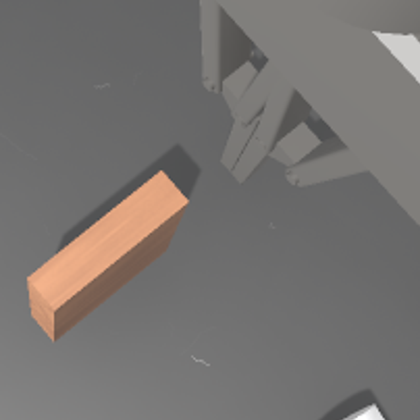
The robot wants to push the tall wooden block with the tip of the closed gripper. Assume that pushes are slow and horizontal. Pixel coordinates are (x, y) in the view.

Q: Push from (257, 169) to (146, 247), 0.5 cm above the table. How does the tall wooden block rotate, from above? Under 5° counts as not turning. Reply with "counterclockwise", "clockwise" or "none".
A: none
